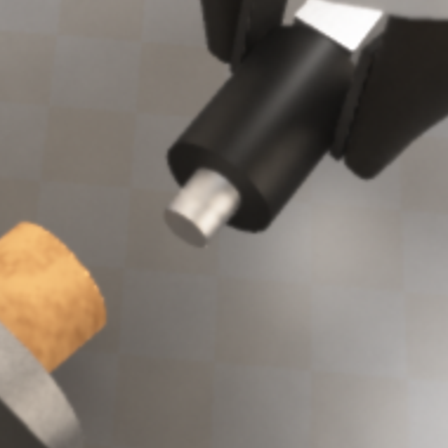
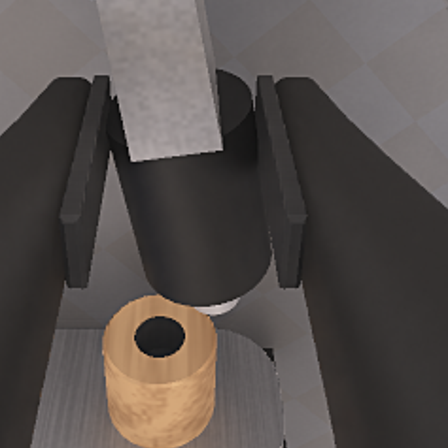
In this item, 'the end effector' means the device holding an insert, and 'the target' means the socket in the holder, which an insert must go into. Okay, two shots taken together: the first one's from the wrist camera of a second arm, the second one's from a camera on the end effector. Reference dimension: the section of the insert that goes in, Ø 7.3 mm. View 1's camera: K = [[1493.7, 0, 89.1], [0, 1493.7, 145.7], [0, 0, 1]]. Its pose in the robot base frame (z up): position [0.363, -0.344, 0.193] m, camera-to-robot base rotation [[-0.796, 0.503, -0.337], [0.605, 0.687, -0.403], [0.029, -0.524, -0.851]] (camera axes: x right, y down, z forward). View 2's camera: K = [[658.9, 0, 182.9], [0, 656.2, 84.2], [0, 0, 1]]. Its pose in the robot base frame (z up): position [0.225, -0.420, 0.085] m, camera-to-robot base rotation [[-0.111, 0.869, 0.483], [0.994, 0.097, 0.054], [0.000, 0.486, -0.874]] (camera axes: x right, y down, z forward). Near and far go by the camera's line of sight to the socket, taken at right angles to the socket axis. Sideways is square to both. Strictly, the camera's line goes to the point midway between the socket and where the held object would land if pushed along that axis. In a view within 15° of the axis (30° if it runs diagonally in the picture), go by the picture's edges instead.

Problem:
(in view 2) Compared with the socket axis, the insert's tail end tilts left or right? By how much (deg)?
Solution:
9° left

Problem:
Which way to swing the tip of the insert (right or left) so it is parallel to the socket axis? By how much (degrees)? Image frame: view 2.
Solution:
9° left

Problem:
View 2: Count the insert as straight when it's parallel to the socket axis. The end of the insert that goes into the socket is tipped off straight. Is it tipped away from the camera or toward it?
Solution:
away

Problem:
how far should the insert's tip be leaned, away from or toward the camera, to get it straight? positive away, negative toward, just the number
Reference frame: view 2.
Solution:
-2°

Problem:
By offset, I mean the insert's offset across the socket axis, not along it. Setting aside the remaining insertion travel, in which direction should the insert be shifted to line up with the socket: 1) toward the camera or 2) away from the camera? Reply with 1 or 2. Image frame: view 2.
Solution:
2
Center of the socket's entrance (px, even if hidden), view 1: (62, 273)
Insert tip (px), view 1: (185, 229)
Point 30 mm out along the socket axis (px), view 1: (218, 143)
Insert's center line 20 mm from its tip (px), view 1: (269, 125)
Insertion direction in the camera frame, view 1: [-0.72, 0.58, -0.38]
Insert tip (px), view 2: (214, 294)
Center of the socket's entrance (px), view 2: (159, 336)
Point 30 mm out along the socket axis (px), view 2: (155, 180)
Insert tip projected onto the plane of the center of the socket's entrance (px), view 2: (212, 364)
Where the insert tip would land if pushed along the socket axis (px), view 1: (105, 296)

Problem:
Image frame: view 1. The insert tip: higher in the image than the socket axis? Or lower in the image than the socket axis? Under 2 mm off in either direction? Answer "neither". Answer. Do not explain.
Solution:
Lower

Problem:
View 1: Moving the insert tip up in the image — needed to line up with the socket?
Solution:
Yes
